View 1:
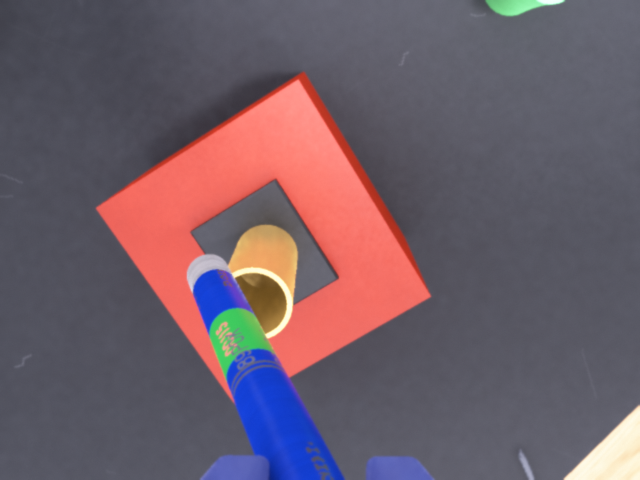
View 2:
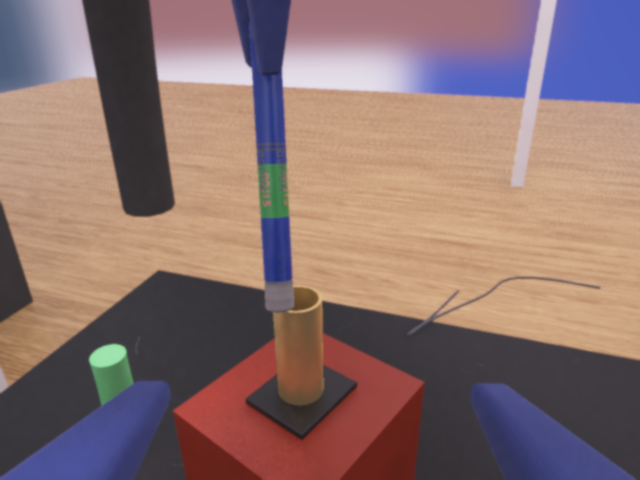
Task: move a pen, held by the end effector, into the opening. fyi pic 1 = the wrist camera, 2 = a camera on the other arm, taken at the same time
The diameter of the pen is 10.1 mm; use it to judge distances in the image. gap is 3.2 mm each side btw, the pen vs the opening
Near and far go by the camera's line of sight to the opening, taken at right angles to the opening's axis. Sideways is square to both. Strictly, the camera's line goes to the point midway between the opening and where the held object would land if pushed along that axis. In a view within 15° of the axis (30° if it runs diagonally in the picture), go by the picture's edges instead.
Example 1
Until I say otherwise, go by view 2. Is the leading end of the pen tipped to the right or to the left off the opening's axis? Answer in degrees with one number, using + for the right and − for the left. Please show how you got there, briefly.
Leading end at (280, 309)
50 mm back along its center line: (272, 167)
If it were straight, that would be at (272, 175)
The difference has a component of 0.4 px to the left
At about 3.08 px/mm, that's 0.4 / 3.08 = 0.1 mm
Its rear end leans asin(0.1 / 50) = 0° that way
Answer: 0
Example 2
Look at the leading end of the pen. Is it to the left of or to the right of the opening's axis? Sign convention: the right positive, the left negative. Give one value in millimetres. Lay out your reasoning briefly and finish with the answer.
Leading end at (280, 309), opening at (297, 298)
Gap along the axis ≈ 4.0 mm
Pushed straight in, it lands at (280, 318)
Its miss has a component of 17.5 px to the left
Scale that way ≈ 2.7 px/mm
Offset = 17.5 / 2.7 = 6.5 mm
Answer: -6.5
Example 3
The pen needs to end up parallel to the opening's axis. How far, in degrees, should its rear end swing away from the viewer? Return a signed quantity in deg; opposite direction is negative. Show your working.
If it were straight, the pen would be seen about 56° from end-on
It's seen about 74° from end-on
Its rear end leans 74 - 56 = 18° away from the viewer, so its leading end points toward the viewer
Answer: -18
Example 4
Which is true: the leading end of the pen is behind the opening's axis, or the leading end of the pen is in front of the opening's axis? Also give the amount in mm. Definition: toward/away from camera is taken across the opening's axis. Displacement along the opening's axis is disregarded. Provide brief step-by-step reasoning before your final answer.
View 2: leading end at (280, 309), opening at (297, 298)
View 1: leading end at (207, 272), opening at (253, 304)
Let g be the gap along the axis, d the offset away from view 2's camera, and s the offset to the right in view 2
s ≈ -6.5 mm
In view 2 it looks -3.6 mm out along the axis: 0.84 g + 0.55 d + 0.01 s = -3.6
In view 1 it looks -12.6 mm across the axis (right is positive): 1.0 d + 0.01 s = -12.6
Solving: g = 4.0 mm, d = -12.5 mm
Answer: 12.5 mm in front
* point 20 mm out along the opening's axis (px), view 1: (245, 334)
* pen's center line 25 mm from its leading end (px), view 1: (227, 314)
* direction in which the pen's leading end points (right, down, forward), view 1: [-0.30, -0.32, 0.90]
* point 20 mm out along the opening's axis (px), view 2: (295, 252)
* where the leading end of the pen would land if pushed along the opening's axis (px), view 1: (209, 268)
